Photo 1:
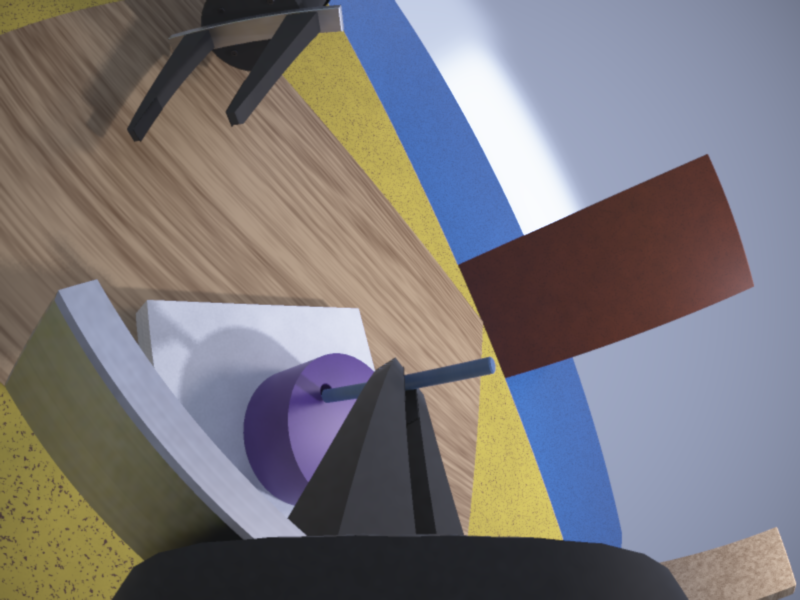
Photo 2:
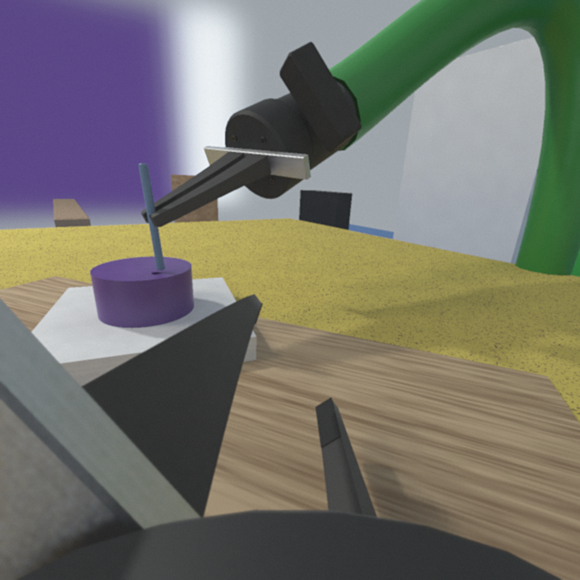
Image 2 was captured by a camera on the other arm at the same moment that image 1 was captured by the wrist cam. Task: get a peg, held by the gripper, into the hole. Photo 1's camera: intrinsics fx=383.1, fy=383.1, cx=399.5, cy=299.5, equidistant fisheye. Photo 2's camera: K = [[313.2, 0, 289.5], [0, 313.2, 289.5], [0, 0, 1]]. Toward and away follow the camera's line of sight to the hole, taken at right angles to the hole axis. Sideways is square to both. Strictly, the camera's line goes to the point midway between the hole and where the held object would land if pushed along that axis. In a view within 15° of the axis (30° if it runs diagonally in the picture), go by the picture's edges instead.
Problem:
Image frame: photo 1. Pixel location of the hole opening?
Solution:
(326, 391)

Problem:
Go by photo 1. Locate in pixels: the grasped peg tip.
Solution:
(325, 396)

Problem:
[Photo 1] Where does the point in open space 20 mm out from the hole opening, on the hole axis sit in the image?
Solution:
(361, 381)

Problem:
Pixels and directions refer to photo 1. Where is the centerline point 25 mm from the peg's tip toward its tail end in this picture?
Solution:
(374, 388)

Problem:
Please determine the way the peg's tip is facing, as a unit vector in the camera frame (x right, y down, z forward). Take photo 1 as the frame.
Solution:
[-0.84, 0.27, 0.47]

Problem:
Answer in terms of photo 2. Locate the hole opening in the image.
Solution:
(156, 273)

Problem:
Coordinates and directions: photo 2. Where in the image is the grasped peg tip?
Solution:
(161, 269)

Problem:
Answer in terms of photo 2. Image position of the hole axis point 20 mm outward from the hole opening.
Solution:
(153, 245)

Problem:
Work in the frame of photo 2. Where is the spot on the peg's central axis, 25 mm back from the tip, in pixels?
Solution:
(155, 234)

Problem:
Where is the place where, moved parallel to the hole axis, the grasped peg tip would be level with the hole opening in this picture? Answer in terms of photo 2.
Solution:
(161, 272)

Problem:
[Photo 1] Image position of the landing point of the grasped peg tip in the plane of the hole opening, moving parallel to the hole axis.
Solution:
(322, 397)

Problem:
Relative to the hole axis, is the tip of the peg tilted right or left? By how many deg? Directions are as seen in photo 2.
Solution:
4° right

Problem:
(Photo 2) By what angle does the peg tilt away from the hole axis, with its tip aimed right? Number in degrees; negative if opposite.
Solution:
+4

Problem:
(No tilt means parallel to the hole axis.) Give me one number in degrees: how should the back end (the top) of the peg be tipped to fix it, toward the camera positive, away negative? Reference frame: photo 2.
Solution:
+5°

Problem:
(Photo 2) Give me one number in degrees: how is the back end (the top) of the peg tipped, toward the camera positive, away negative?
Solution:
-5°

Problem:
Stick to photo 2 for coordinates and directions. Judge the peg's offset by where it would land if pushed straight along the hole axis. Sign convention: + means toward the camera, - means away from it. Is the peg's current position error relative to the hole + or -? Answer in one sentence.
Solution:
The error is -.

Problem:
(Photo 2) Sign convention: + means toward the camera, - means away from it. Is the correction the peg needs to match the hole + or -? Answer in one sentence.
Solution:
The correction is +.

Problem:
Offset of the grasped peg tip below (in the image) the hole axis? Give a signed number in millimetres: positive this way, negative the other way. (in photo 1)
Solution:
+1.8

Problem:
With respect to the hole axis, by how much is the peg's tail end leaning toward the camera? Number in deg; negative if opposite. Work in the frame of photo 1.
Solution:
-4
